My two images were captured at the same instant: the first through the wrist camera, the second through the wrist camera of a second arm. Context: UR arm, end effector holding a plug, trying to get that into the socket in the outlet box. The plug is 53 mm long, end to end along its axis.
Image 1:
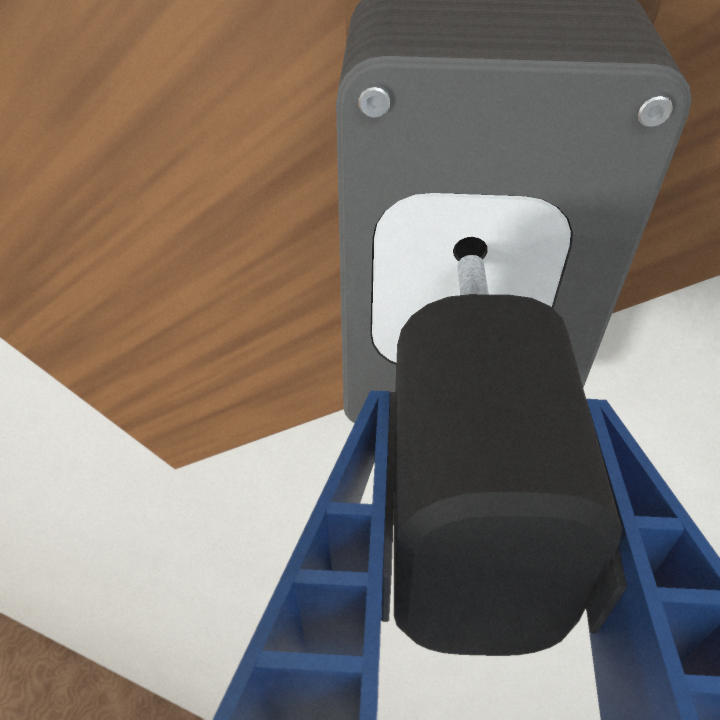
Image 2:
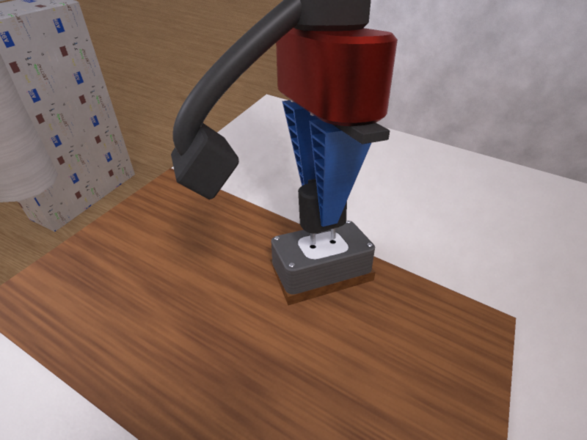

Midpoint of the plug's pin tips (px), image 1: (464, 308)
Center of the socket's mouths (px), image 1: (463, 294)
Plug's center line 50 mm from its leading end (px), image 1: (495, 577)
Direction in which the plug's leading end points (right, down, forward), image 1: [0.03, -0.71, 0.70]
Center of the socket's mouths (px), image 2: (322, 244)
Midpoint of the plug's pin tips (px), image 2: (323, 240)
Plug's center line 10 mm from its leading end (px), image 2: (323, 231)
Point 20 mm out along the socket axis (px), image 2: (323, 225)
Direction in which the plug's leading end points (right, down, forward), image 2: [0.05, 0.84, 0.54]
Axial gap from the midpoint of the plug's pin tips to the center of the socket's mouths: 3.5 mm
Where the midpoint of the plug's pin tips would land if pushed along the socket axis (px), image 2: (323, 244)
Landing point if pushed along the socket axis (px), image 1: (463, 295)

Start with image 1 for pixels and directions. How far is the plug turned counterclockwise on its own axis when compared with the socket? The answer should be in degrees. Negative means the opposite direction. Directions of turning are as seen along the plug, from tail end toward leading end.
0.8

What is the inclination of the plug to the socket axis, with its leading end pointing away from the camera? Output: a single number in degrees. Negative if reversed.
2.1

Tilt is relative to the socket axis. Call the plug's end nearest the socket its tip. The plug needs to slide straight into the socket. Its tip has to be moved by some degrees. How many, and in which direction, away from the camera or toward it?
2.1 degrees, toward the camera.

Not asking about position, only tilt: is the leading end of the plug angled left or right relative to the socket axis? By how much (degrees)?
Left, 1.8°

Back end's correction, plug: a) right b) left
b

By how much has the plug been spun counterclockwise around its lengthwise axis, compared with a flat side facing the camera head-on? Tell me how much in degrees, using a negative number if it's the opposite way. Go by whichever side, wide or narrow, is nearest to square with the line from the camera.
-10.8

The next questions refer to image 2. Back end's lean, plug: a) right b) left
b

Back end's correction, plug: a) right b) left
a
